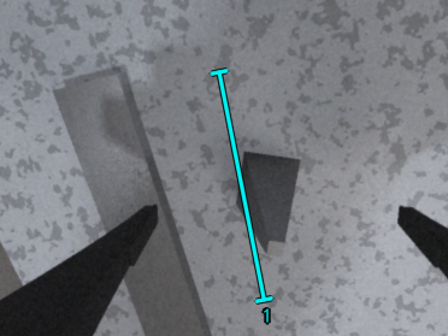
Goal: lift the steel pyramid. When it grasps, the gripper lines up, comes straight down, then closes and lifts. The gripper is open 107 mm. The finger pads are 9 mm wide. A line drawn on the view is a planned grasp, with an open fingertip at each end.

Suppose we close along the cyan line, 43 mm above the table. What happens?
It slips out as the fingers close.
